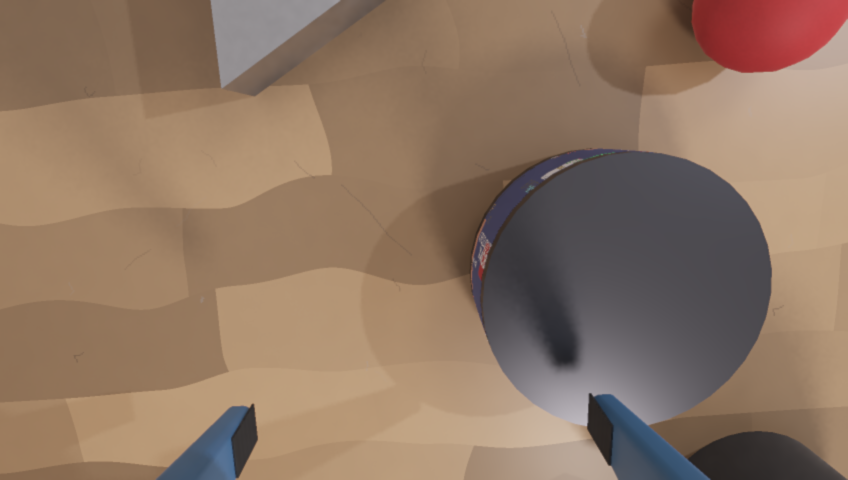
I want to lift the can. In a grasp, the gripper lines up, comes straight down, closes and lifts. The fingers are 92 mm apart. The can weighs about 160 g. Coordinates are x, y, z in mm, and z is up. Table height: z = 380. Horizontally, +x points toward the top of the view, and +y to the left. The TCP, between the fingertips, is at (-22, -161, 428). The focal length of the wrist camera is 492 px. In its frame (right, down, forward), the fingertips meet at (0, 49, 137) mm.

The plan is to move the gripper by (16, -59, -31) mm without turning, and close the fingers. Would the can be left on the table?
No

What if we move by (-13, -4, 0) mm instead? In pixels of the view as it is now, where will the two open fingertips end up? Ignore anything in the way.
(273, 462) and (597, 452)

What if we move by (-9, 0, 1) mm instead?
(258, 453) and (586, 442)
